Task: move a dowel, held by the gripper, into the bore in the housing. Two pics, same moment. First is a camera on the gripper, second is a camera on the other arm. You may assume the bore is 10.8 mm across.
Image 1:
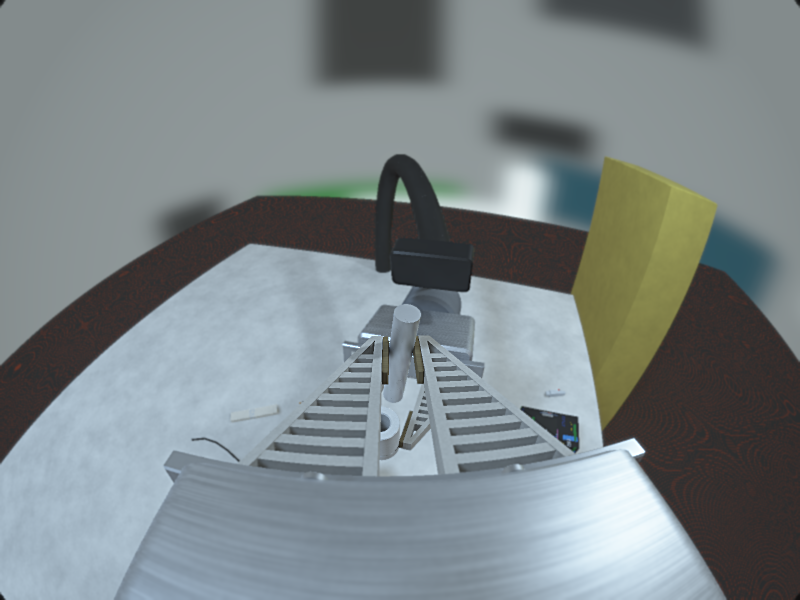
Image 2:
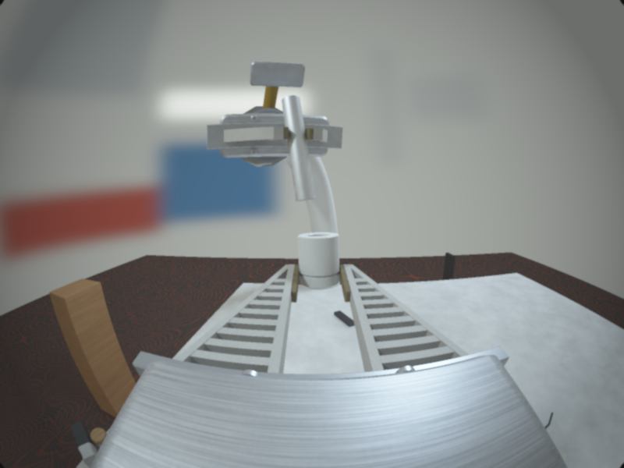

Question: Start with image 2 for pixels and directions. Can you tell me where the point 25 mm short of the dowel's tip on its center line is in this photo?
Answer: (298, 148)
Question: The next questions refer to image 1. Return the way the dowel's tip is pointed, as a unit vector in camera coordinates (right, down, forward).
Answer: [-0.11, 0.76, 0.65]
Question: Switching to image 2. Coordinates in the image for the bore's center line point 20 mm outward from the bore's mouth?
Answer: (316, 194)
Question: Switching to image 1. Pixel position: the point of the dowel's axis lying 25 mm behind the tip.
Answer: (399, 361)
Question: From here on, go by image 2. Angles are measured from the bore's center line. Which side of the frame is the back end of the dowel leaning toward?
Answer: Left
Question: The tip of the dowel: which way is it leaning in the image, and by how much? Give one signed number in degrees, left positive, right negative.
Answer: -7°
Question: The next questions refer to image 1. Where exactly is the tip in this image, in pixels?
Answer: (393, 394)
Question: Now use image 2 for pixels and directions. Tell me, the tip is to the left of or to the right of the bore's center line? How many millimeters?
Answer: 5.3 mm left
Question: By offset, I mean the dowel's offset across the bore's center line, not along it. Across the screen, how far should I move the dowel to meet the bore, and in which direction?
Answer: 5.3 mm to the right
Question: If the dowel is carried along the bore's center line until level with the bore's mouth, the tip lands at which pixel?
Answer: (307, 236)
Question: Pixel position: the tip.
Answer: (305, 199)
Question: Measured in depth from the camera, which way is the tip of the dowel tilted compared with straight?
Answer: Toward the camera
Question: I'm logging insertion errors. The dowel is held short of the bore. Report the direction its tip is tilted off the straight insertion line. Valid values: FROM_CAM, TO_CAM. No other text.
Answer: TO_CAM
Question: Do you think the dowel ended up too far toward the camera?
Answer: Yes
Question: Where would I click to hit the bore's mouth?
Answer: (318, 234)
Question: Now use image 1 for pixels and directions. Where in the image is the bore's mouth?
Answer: (379, 422)
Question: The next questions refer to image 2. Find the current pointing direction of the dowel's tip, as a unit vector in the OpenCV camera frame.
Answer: [0.15, 0.99, 0.07]
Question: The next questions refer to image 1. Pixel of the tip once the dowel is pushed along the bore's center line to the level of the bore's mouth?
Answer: (393, 414)
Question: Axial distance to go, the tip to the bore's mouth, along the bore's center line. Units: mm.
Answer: 17.4 mm
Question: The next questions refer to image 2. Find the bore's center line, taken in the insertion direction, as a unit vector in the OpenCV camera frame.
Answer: [0.04, 0.99, 0.12]
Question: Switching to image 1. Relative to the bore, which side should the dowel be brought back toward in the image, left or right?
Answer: Left
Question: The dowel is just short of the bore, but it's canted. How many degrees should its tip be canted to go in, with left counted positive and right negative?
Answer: -5°
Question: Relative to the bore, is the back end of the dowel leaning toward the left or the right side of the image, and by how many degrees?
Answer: Toward the right side, 5 degrees
